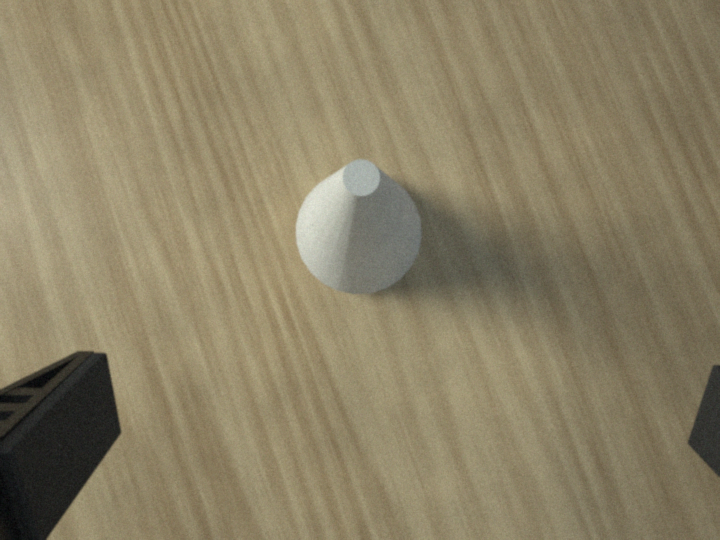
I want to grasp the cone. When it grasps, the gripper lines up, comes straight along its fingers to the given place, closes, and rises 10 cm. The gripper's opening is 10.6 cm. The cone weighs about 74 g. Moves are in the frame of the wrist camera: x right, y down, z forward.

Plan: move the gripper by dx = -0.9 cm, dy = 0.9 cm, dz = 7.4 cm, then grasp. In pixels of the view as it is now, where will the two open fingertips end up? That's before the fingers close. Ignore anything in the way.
[202, 364] and [516, 370]

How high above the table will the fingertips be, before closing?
4.4 cm

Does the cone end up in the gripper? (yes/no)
no

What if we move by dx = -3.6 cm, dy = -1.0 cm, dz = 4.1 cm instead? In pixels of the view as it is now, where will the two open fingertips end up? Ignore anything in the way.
[60, 316] and [455, 324]

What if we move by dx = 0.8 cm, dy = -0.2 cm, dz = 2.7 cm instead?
[208, 354] and [650, 363]
